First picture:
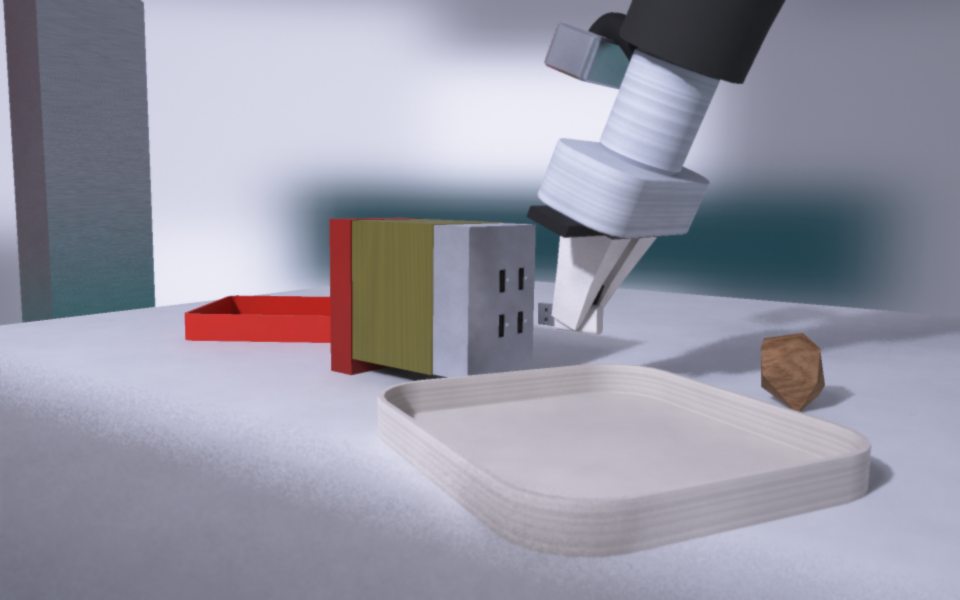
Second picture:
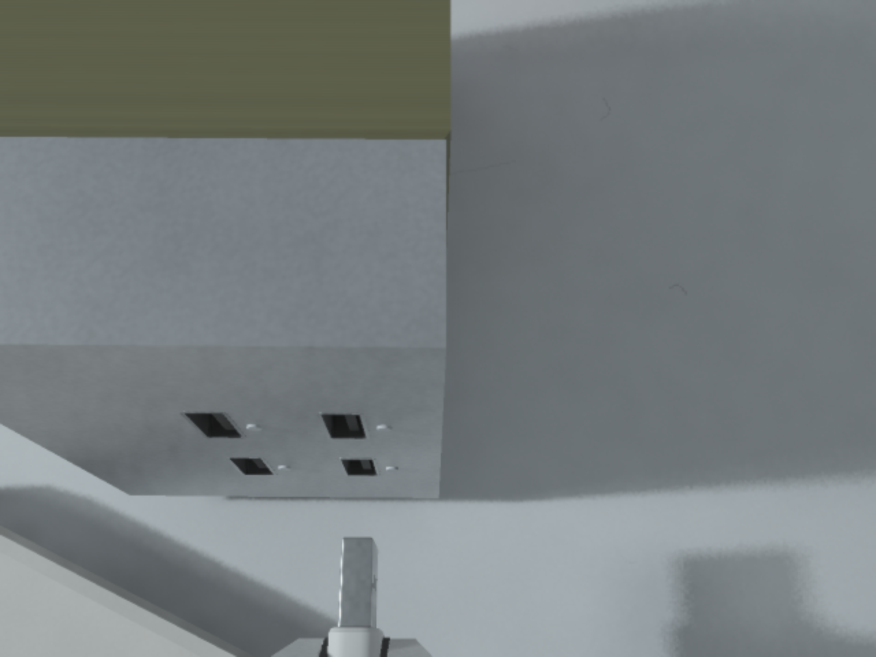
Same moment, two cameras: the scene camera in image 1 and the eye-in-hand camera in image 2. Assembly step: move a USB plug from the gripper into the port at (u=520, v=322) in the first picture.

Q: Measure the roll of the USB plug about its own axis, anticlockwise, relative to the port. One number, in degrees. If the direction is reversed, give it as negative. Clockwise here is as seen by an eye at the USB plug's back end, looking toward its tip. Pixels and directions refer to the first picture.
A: 0
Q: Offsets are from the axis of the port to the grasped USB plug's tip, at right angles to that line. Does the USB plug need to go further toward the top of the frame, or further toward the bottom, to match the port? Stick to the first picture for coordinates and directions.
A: Further toward the bottom
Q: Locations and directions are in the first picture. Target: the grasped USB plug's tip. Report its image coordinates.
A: (540, 313)
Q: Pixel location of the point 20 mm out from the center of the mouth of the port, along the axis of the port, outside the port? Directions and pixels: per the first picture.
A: (549, 326)
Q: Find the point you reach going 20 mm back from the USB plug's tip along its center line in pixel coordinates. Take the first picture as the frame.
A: (570, 316)
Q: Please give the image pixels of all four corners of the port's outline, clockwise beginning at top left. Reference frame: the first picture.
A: (517, 312), (522, 311), (522, 332), (517, 333)
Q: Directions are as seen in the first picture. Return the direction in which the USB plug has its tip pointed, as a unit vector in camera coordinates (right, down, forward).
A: [-0.78, -0.09, 0.62]
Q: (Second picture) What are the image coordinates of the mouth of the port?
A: (359, 467)
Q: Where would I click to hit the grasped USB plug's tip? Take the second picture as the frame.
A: (360, 542)
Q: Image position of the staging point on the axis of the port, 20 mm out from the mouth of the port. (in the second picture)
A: (354, 598)
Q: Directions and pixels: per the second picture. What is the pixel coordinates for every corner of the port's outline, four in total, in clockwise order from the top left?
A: (340, 458), (372, 458), (377, 475), (347, 475)
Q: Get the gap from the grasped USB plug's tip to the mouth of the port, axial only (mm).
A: 12.7
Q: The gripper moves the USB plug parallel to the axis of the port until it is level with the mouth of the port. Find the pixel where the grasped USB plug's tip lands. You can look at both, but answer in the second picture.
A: (364, 458)
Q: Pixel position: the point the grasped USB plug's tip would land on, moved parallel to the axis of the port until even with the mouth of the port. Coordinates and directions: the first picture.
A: (521, 310)
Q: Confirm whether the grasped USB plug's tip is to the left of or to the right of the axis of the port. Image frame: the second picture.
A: Right
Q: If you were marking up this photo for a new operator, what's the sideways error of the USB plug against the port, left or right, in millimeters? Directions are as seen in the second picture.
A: Right, 0.7 mm
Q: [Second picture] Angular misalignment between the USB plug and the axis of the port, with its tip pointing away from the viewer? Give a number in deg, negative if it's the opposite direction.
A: 0
